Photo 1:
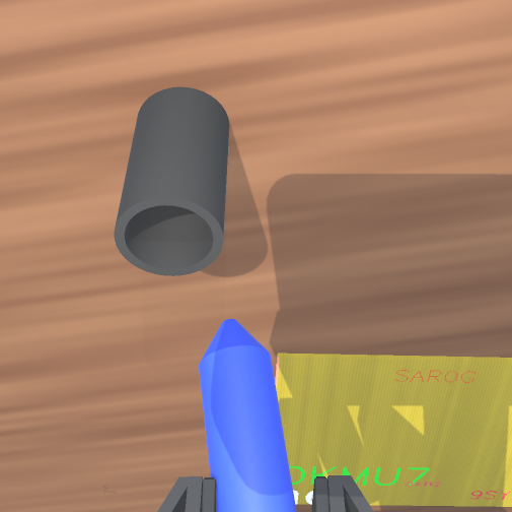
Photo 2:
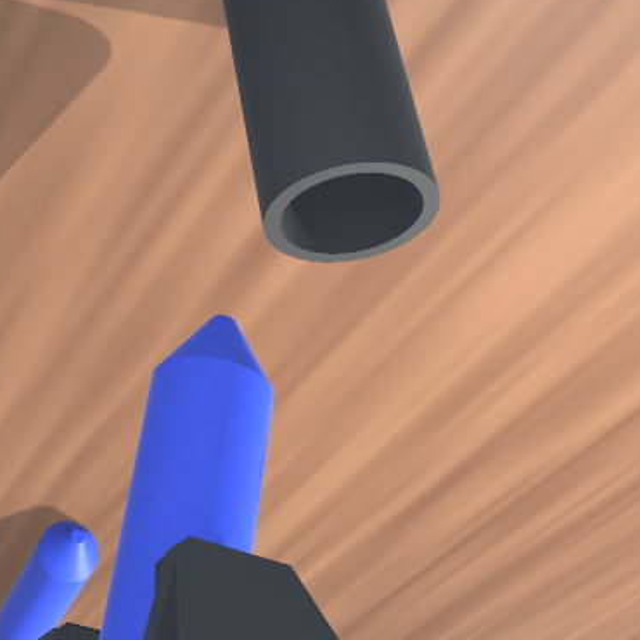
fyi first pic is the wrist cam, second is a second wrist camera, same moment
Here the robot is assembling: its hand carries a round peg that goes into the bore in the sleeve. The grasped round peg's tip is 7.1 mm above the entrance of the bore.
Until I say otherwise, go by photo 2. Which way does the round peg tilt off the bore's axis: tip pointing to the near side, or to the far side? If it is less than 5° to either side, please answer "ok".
ok
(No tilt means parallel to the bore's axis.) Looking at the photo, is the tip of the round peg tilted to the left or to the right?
To the right.
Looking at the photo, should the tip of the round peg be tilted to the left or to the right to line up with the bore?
To the left.
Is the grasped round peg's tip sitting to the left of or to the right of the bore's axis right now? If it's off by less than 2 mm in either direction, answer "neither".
left
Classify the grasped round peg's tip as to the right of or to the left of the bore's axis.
left
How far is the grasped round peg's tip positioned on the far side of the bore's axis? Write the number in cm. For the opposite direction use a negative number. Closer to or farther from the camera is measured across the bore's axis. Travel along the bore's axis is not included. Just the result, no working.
0.0
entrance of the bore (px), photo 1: (168, 238)
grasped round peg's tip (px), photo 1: (229, 322)
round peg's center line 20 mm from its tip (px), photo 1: (251, 480)
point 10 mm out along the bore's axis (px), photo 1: (161, 296)
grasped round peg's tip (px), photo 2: (223, 321)
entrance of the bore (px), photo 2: (351, 214)
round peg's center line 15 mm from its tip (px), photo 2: (191, 512)
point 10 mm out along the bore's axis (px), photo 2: (377, 327)
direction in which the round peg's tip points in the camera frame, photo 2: [0.17, -0.73, 0.67]
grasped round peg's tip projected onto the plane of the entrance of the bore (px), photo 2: (211, 241)
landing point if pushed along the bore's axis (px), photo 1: (231, 281)
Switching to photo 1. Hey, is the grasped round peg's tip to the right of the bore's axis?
yes
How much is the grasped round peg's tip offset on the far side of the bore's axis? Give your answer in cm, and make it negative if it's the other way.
0.7
